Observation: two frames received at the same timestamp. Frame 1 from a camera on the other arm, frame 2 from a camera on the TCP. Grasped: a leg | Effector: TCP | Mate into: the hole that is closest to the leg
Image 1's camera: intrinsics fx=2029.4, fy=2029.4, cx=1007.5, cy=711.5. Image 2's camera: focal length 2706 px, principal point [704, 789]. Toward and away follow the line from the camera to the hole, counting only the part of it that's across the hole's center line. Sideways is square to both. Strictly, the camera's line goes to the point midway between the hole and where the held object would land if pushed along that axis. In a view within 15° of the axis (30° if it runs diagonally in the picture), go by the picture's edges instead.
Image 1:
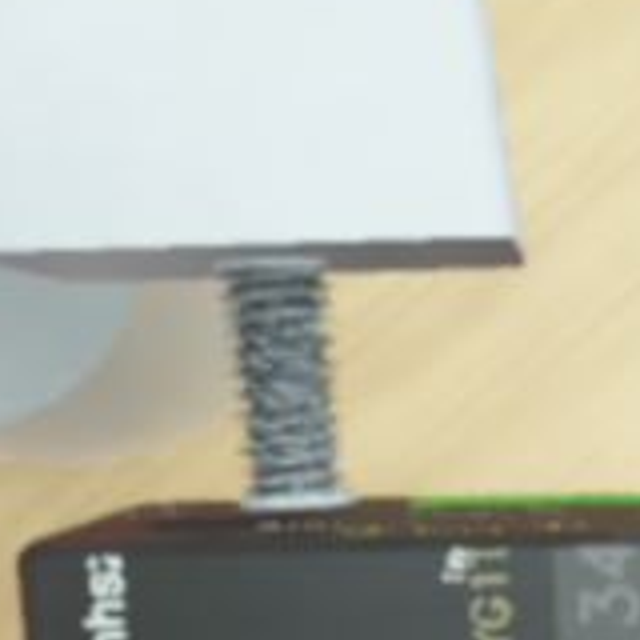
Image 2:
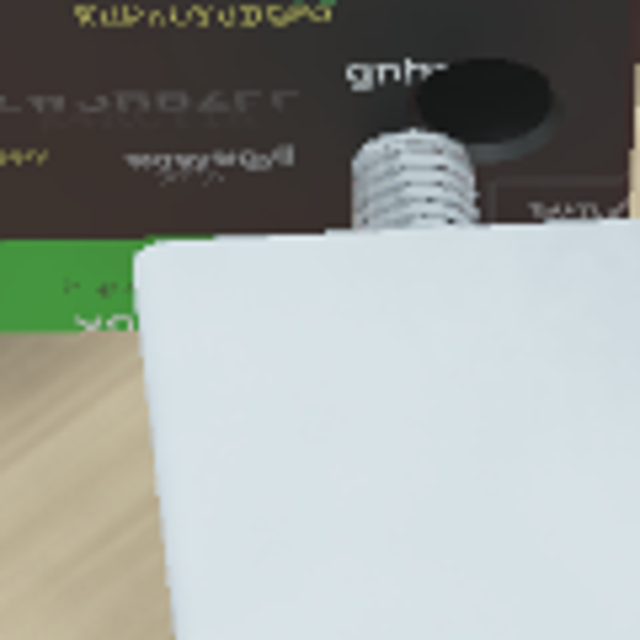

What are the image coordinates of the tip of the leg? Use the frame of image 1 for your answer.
[298, 505]
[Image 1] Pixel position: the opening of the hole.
[214, 522]
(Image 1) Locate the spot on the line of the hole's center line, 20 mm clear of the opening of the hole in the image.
[191, 213]
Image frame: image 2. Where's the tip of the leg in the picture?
[411, 166]
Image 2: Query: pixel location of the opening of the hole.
[485, 111]
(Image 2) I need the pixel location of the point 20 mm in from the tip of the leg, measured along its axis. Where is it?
[432, 434]
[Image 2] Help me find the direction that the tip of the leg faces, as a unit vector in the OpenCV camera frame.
[-0.10, -0.91, 0.39]
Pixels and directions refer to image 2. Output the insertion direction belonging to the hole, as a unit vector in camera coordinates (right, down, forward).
[-0.07, -0.91, 0.42]
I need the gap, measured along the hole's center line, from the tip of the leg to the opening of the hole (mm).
0.8
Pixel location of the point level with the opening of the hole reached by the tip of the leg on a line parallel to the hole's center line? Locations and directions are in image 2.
[411, 156]
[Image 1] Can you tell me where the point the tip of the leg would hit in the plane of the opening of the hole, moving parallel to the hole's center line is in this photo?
[298, 516]
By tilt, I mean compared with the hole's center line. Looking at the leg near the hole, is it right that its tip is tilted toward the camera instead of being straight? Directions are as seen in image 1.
Yes
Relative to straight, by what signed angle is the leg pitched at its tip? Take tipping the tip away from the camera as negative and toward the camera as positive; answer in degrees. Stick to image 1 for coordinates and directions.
+1.6°
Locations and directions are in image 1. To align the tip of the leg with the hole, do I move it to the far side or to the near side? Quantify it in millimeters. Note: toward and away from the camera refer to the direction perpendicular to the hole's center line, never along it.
3.6 mm to the near side
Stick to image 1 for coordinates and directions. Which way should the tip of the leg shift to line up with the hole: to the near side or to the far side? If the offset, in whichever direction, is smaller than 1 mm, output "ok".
near side
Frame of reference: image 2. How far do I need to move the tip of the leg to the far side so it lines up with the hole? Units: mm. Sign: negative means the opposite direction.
-4.4
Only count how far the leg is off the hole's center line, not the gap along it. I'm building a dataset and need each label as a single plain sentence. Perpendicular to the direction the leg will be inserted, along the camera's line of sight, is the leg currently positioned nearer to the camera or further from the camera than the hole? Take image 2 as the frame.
It is positioned further from the camera.
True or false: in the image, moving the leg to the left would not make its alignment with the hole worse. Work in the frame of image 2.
False
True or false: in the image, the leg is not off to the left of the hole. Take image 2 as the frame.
False
